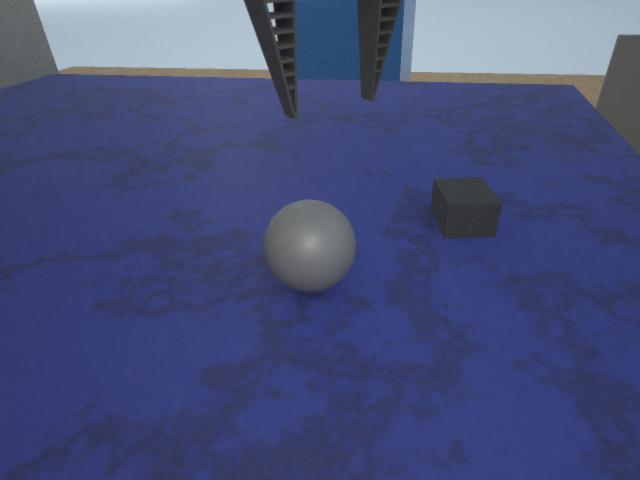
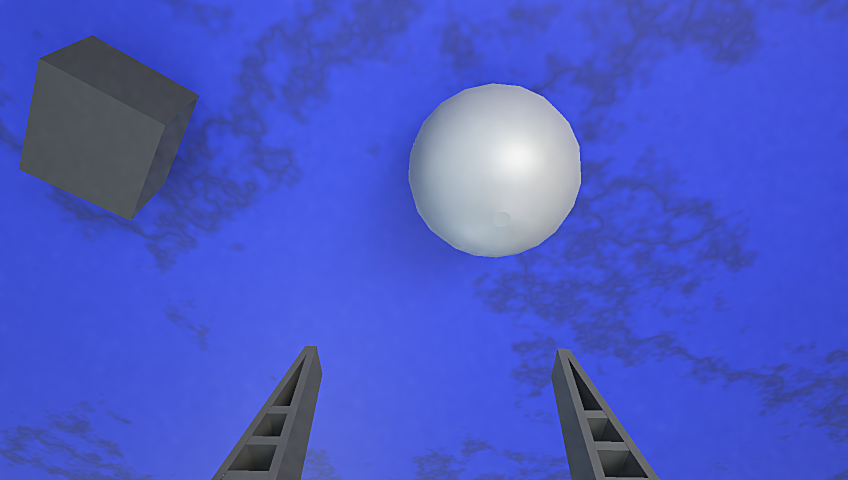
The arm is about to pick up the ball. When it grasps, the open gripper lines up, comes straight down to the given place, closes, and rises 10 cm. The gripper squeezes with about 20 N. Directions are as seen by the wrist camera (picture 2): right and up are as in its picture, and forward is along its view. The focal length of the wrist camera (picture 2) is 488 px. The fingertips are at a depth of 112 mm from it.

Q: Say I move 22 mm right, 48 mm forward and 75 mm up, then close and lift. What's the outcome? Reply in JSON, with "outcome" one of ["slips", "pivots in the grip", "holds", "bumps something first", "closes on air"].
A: {"outcome": "slips"}

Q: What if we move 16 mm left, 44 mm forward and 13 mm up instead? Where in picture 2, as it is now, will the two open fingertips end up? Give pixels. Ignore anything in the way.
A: [298, 285] and [466, 286]
